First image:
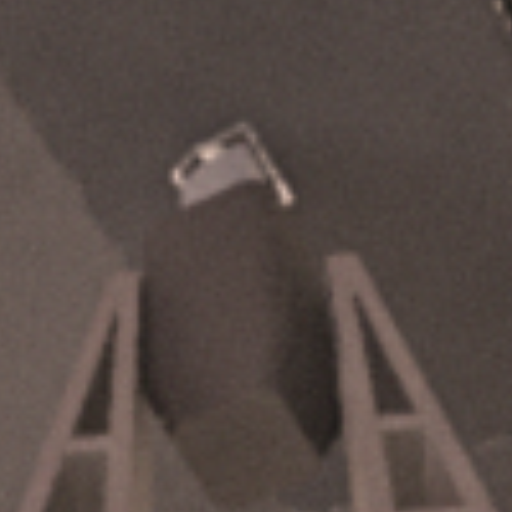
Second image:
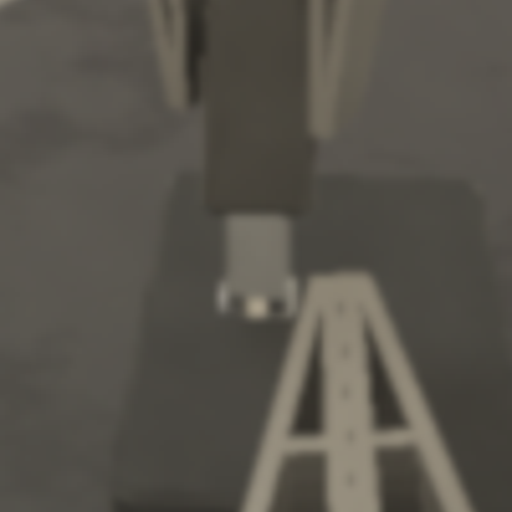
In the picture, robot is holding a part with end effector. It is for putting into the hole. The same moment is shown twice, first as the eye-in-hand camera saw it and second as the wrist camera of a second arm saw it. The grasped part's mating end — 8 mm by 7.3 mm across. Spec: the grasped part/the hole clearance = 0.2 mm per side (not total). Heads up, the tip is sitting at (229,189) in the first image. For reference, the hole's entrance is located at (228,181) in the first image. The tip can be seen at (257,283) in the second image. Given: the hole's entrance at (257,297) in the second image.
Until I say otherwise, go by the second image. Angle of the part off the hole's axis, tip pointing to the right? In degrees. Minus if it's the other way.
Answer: -0.1
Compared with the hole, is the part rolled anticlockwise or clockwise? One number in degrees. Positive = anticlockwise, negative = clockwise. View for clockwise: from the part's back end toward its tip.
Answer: 0.0
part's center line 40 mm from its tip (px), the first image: (245,444)
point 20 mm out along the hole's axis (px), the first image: (236,292)
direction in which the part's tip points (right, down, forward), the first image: [0.04, -0.46, 0.89]
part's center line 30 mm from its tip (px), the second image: (262,48)
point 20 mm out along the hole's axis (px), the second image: (260,145)
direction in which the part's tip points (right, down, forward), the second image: [-0.01, 0.92, 0.40]
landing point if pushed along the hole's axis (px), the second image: (257,297)
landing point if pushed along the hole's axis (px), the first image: (228,180)
